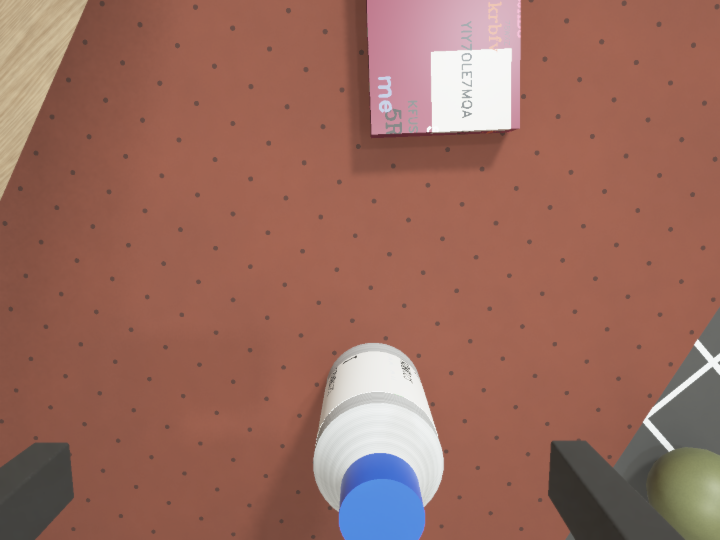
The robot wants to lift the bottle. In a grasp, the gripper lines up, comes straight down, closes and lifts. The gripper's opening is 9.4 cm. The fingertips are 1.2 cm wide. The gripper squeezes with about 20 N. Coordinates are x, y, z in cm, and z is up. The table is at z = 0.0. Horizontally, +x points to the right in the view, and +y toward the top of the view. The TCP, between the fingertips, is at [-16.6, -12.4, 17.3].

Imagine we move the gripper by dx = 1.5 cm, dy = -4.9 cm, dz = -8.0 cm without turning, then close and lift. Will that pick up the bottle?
Yes
